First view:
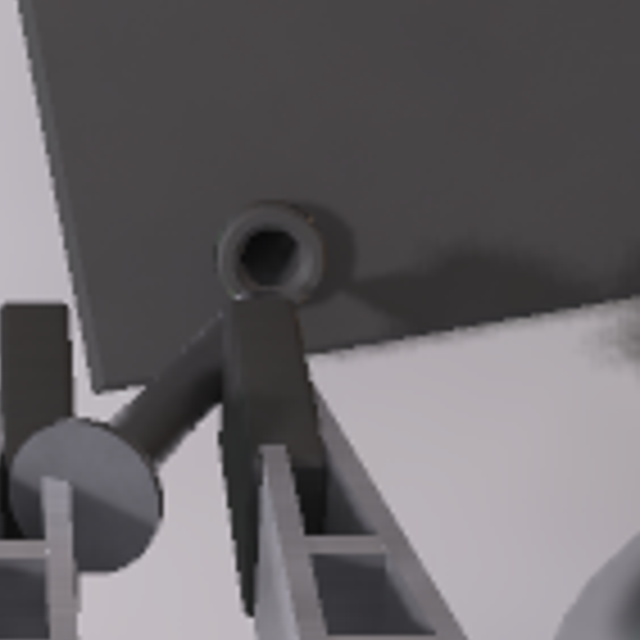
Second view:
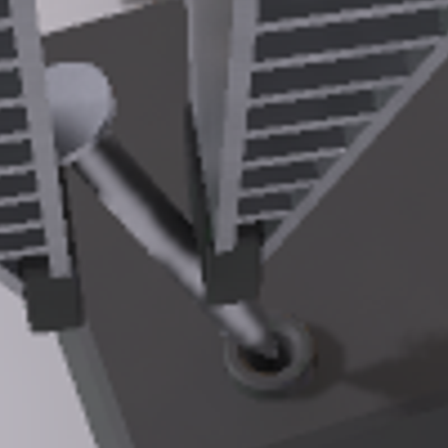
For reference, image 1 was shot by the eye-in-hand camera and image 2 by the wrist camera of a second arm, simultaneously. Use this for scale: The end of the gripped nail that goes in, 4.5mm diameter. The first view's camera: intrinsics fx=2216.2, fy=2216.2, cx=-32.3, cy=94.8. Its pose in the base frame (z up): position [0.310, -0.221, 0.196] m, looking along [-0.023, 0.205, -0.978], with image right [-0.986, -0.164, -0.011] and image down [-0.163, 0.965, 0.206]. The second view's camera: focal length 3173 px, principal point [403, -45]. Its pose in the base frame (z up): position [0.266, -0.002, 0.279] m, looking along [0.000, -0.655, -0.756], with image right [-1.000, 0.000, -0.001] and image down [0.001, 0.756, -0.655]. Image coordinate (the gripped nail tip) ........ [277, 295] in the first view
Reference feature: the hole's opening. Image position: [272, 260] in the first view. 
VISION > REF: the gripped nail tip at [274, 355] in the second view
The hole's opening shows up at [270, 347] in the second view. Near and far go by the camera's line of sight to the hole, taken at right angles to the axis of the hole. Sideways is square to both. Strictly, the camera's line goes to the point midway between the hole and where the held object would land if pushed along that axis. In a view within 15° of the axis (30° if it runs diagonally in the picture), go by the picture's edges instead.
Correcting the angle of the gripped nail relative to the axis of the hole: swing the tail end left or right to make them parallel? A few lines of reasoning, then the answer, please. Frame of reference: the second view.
Tip at [274, 355]
30 mm back along its center line: [137, 201]
If it were straight, that would be at [264, 166]
The difference has a component of 128.4 px left
At about 11.27 px/mm, that's 128.4 / 11.27 = 11.4 mm
Its tail end leans asin(11.4 / 30) = 22° that way, so its tip points right
Answer: right
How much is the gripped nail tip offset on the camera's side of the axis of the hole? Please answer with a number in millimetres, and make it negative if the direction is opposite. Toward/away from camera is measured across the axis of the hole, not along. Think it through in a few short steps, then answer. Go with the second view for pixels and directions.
The second view: tip at [274, 355], hole at [270, 347]
The first view: tip at [277, 295], hole at [272, 260]
Let g be the gap along the axis, d the offset away from the second view's camera, and s the offset to the right in the second view
s ≈ 0.4 mm
In the second view it looks -0.7 mm out along the axis: 0.56 g + 0.83 d = -0.7
In the first view it looks 2.7 mm out along the axis: 0.3 g - 0.83 d + 0.47 s = 2.7
Solving: g = 2.1 mm, d = -2.3 mm
Answer: +2.3
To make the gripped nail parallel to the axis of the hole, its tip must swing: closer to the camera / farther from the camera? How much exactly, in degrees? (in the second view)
3 degrees closer
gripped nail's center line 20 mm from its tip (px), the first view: [204, 371]
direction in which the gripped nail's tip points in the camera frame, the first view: [0.39, -0.20, 0.90]
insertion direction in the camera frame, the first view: [0.01, -0.21, 0.98]
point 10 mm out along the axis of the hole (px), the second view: [266, 288]
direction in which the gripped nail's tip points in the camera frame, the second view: [0.38, 0.55, 0.75]
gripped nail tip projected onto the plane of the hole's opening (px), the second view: [275, 367]
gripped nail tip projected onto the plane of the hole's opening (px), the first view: [274, 287]
